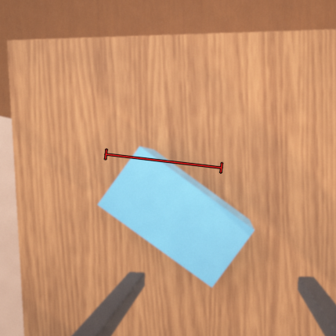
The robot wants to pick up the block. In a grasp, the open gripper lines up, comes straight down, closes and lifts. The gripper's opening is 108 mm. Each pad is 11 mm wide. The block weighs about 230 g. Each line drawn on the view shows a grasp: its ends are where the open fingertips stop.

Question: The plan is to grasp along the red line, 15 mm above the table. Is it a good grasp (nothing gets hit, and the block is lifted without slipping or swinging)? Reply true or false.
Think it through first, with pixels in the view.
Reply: Open fingertips: (105, 154) and (221, 167)
Way in: clear.
The fingers overlap it by 20 mm from their tips.
They meet a corner or a slope.
That's too steep for friction to hold.
Answer: false
